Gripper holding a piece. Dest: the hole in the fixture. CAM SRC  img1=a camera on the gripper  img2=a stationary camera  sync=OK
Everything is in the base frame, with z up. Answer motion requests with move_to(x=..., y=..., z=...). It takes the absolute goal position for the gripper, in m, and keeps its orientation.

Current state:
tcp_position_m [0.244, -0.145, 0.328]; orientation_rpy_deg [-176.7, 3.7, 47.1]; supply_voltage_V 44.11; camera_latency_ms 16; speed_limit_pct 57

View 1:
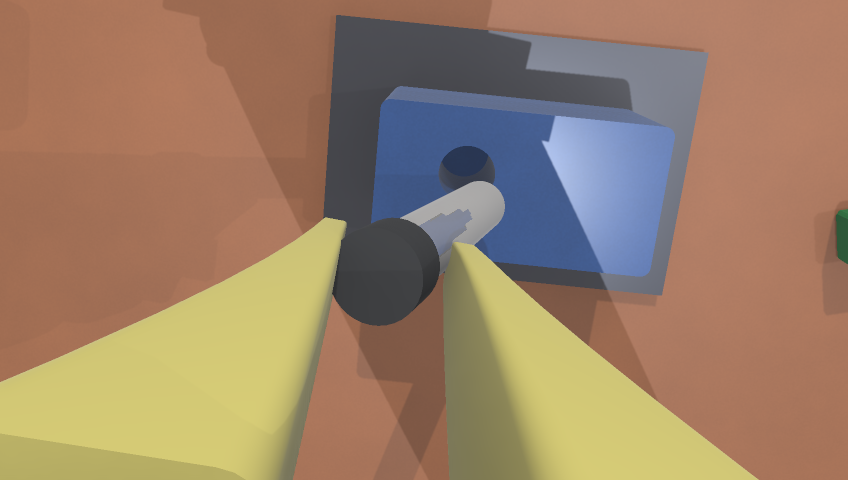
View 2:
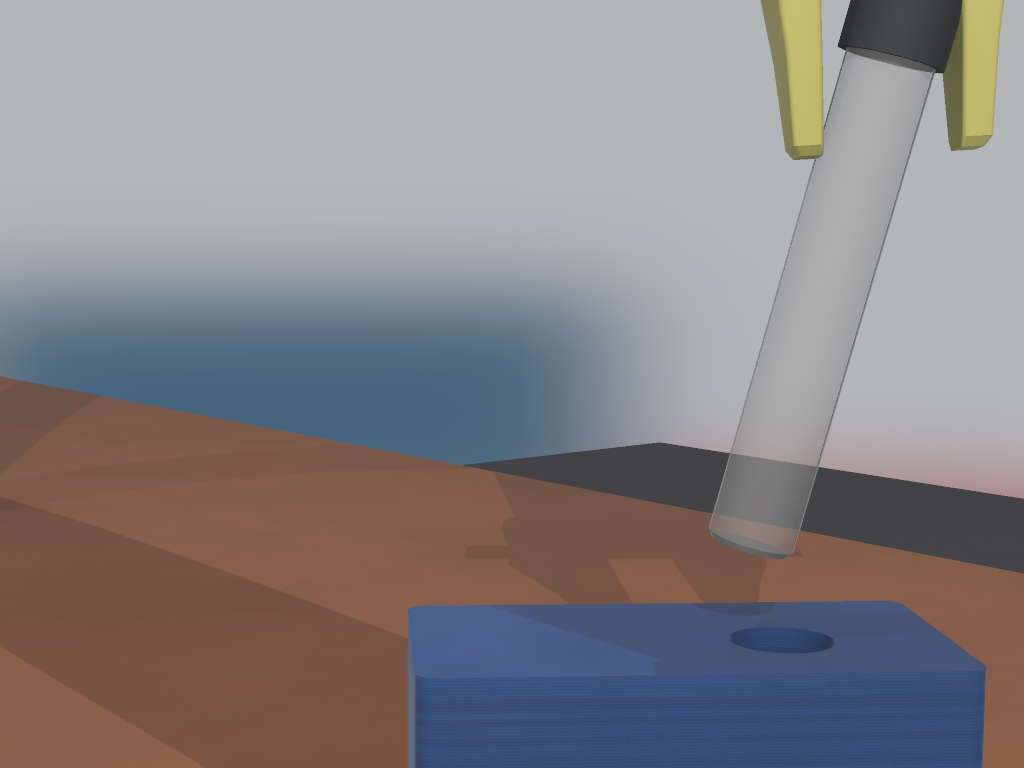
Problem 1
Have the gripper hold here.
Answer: move_to(x=0.244, y=-0.145, z=0.328)
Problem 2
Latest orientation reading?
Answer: [-176.7, 3.7, 47.1]
